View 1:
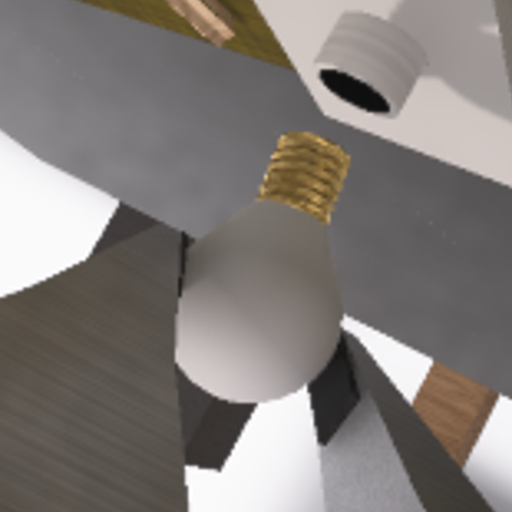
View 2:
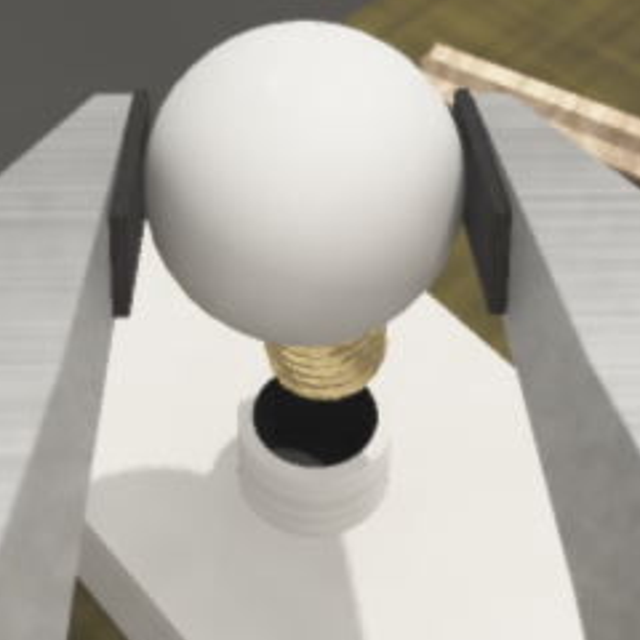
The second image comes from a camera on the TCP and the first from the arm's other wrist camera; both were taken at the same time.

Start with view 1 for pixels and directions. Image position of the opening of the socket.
(353, 92)
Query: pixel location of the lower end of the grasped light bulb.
(316, 149)
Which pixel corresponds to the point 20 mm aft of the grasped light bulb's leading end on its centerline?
(277, 249)
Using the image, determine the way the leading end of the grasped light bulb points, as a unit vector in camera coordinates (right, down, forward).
[0.36, -0.89, 0.27]
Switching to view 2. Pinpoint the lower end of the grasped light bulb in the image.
(326, 345)
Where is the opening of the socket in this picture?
(315, 414)
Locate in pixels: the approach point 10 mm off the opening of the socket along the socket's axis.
(317, 360)
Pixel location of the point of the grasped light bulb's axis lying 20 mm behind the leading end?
(313, 249)
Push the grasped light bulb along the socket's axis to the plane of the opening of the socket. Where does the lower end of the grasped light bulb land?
(323, 416)
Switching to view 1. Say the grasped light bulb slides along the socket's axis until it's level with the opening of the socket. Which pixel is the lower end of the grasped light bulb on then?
(350, 88)
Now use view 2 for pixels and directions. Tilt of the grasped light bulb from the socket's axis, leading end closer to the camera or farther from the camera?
Farther
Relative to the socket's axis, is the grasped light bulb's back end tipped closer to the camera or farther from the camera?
Closer
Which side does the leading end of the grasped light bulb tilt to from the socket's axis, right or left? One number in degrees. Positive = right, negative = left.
4.9
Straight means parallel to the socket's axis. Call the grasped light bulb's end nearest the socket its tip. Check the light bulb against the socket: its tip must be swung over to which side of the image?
Left
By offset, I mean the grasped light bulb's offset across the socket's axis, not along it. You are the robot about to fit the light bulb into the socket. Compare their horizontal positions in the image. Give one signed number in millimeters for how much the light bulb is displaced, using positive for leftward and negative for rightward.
-1.0 mm
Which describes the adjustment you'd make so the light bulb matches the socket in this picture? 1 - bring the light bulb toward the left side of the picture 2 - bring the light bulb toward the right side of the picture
1
